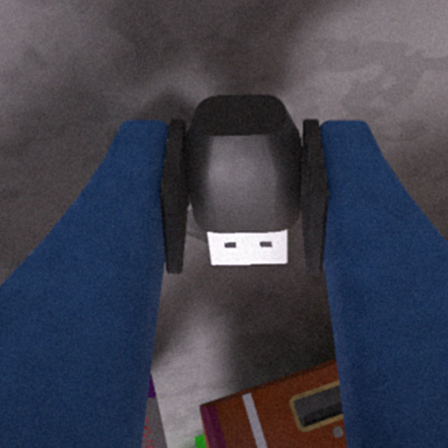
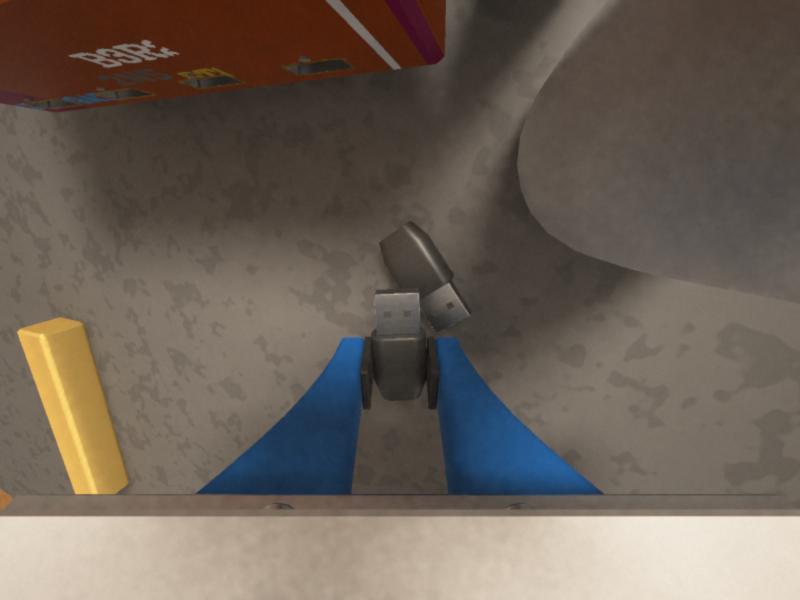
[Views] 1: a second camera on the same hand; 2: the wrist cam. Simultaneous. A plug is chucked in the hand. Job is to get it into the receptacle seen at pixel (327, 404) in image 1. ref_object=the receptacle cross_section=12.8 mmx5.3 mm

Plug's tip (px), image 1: (249, 251)
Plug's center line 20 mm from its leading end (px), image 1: (244, 174)
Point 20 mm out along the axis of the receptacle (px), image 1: (334, 365)
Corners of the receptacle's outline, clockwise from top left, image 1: (292, 401), (351, 380), (362, 407), (302, 428)
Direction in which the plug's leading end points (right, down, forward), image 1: [0.04, 0.73, 0.68]
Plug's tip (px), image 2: (396, 291)
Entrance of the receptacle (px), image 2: (318, 67)
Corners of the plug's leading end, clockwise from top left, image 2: (374, 289), (418, 287), (419, 293), (373, 294)
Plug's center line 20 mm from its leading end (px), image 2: (399, 356)
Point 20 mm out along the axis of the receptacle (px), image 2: (326, 171)
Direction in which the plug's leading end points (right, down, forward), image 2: [-0.04, -0.94, -0.34]
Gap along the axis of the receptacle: 49.9 mm
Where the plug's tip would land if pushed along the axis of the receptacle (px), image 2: (392, 76)
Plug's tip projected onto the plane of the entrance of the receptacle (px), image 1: (252, 371)

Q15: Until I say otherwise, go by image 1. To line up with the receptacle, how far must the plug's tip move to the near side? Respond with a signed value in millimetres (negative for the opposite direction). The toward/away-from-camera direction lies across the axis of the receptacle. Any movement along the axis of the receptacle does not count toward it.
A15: +4.4

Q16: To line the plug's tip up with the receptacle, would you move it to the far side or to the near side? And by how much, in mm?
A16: 4.4 mm to the near side

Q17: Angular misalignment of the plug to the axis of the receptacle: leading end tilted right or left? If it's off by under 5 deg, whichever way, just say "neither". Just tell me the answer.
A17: neither

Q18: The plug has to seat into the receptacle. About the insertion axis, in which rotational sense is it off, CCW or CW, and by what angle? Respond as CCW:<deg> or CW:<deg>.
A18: CW:18

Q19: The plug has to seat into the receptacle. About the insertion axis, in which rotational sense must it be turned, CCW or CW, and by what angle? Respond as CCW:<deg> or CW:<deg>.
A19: CCW:18

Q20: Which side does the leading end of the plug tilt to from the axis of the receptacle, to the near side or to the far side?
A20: Near side

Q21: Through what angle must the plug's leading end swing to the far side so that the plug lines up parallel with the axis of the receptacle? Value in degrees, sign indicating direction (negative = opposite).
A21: +2

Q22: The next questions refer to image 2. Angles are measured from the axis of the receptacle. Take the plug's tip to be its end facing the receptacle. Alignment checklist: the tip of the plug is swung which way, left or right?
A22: left
